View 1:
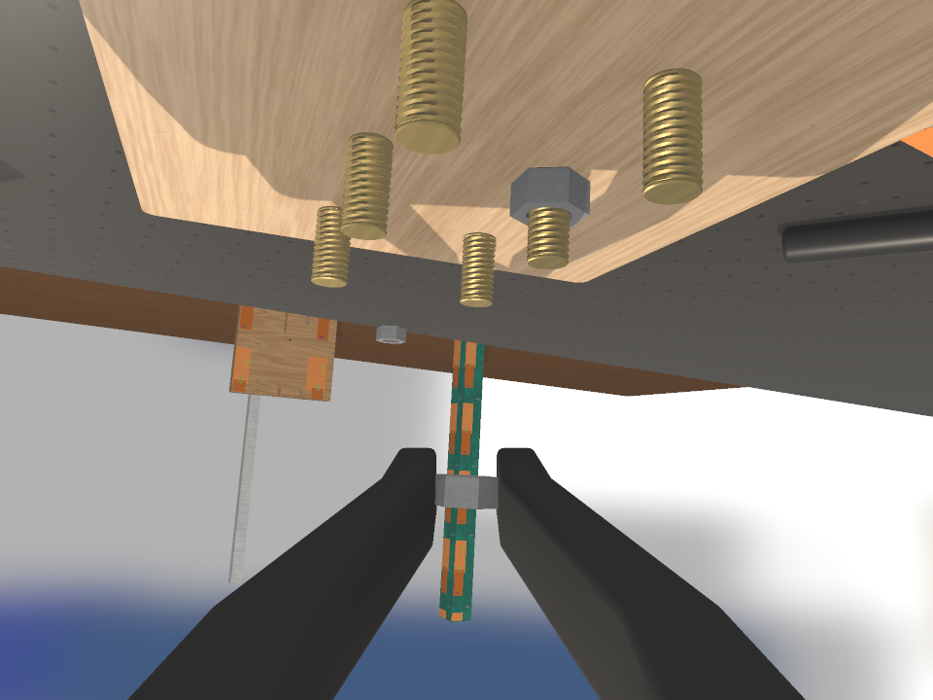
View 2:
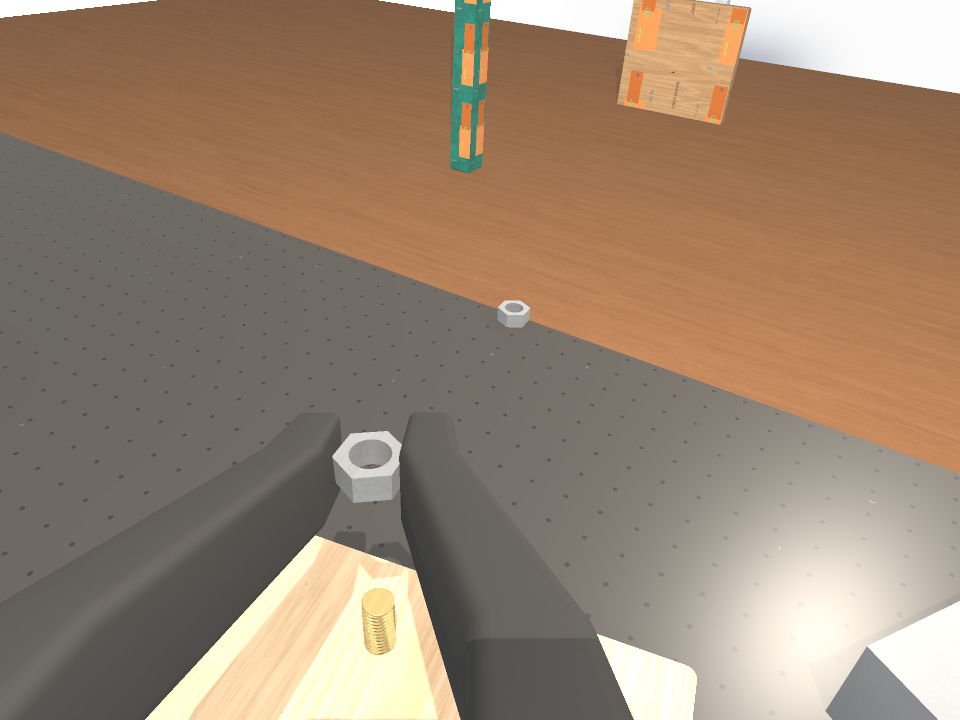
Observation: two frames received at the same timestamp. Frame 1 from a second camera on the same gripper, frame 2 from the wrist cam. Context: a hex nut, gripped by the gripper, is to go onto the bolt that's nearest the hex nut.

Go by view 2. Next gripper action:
It's lined up and straight, so slide it straight on.
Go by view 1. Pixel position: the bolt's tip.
(476, 303)
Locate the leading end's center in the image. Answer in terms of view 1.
(467, 475)
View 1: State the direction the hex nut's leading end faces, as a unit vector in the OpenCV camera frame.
[0.05, -0.98, 0.17]
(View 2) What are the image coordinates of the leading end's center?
(371, 478)
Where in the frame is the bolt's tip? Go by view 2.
(377, 601)
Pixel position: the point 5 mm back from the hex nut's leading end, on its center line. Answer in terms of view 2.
(370, 460)
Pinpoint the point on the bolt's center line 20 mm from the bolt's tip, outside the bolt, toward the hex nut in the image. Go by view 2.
(374, 544)
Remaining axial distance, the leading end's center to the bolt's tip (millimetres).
40 mm
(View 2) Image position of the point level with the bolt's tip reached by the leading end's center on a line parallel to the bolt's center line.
(377, 600)
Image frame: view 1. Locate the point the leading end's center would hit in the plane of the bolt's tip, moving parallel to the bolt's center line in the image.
(476, 303)
